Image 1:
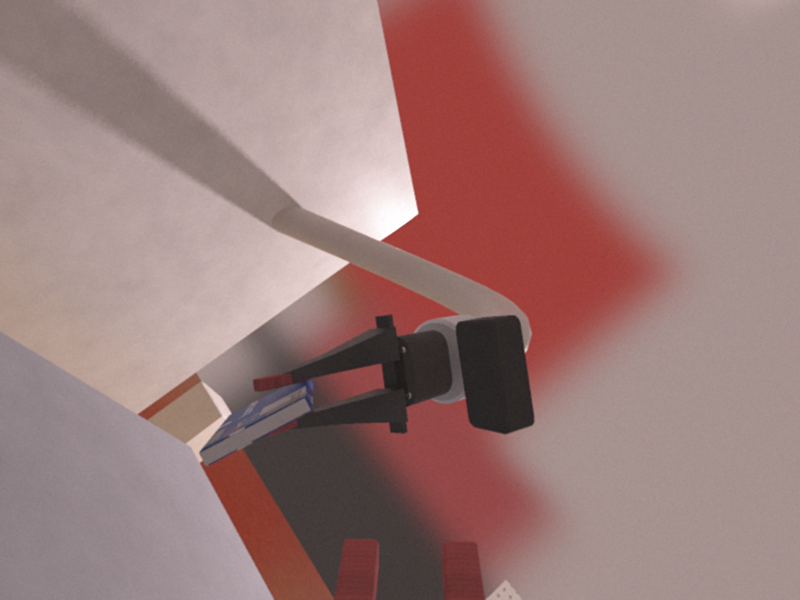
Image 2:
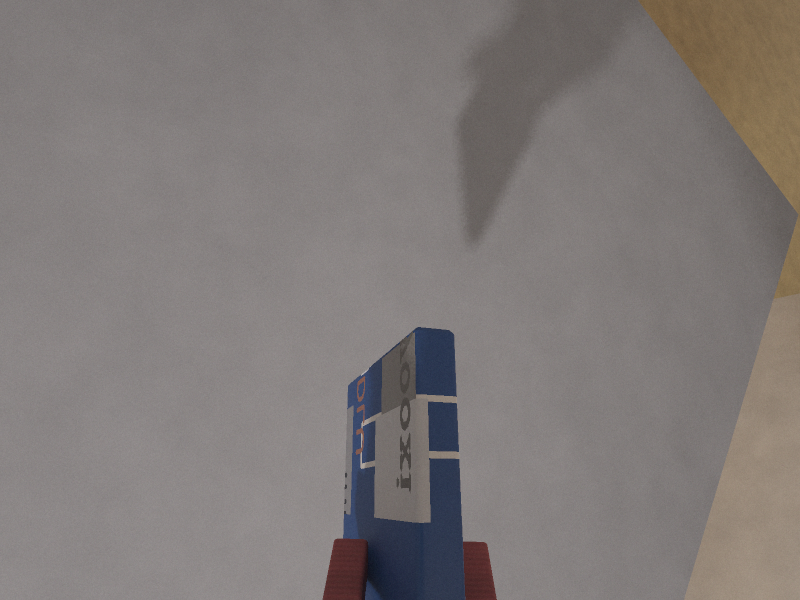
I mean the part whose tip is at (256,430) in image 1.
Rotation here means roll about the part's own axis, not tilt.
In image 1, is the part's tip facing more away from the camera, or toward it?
toward

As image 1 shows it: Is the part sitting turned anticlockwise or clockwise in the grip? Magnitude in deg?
19° anticlockwise

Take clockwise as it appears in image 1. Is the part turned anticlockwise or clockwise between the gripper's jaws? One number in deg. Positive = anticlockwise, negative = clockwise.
19

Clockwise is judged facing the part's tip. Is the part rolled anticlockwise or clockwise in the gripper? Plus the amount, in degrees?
19° anticlockwise

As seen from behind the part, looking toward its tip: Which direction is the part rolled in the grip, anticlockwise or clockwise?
clockwise
